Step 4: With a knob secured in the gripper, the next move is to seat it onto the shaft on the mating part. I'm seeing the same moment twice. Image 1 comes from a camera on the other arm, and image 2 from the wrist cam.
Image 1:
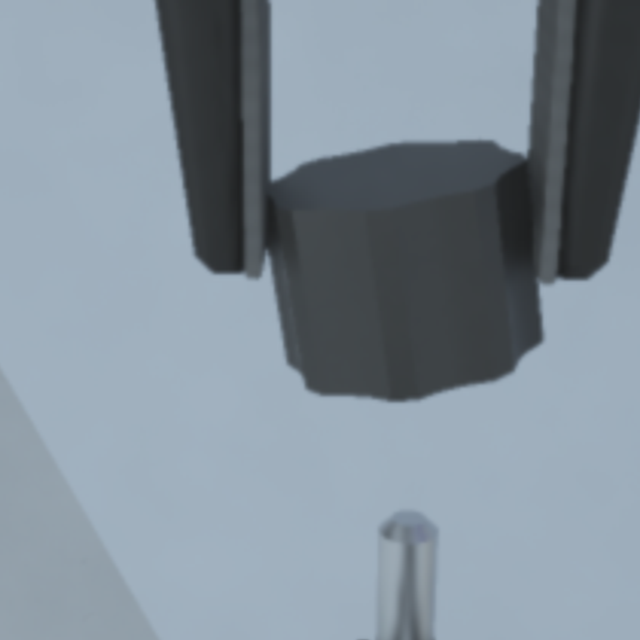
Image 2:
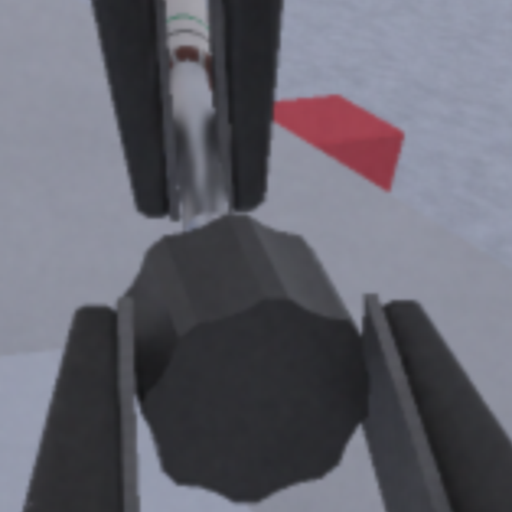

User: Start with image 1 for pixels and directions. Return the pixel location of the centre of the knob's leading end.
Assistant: (414, 351)

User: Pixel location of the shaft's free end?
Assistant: (408, 517)

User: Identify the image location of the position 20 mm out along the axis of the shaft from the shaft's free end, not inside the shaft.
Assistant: (414, 332)

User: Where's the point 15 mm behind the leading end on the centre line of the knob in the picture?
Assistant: (394, 200)

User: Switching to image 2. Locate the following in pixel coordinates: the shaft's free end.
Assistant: (208, 240)

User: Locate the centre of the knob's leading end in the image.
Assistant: (221, 309)

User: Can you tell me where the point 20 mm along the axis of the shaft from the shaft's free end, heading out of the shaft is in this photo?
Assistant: (221, 333)

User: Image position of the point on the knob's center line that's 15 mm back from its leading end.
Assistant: (255, 388)

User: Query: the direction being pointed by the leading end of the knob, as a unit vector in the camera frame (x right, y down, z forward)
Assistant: [-0.20, -0.32, 0.92]

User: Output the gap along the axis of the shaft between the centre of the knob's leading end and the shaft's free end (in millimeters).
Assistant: 18.9 mm

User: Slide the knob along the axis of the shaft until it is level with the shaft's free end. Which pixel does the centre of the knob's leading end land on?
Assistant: (209, 223)

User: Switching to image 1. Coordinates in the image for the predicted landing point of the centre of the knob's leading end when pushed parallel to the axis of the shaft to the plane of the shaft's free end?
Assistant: (408, 529)

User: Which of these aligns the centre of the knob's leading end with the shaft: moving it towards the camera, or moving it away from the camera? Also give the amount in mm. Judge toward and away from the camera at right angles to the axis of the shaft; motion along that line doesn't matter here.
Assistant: Away, 2.5 mm

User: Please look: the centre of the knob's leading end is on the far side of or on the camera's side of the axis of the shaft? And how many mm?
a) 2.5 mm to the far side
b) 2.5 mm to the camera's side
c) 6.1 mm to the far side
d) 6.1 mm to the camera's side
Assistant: b
